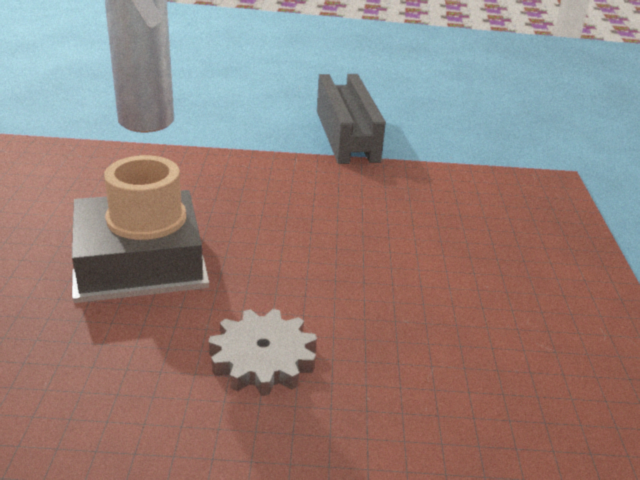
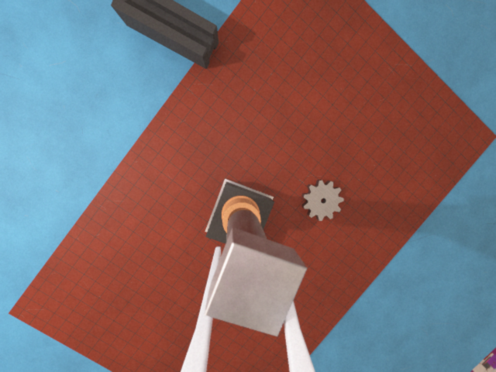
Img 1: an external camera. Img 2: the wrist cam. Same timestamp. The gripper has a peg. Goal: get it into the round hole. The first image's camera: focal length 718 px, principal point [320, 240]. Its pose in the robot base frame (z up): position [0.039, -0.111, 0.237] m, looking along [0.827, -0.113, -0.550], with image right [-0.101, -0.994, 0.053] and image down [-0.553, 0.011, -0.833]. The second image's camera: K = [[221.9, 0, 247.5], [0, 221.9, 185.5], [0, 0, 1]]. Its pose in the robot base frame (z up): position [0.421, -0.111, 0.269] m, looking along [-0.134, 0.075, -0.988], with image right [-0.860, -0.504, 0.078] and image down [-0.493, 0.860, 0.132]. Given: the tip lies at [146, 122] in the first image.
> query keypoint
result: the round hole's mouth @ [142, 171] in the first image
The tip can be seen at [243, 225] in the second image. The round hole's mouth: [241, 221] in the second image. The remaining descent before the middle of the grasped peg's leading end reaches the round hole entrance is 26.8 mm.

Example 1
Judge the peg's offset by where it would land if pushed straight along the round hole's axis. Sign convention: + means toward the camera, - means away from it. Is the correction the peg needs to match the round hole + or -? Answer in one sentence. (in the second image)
The correction is -.
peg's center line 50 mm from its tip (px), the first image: [138, 24]
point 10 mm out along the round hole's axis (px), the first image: [140, 154]
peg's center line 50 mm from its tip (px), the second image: [247, 248]
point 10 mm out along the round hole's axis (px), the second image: [242, 224]
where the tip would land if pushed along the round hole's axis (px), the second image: [241, 216]
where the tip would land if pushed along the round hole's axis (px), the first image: [150, 169]
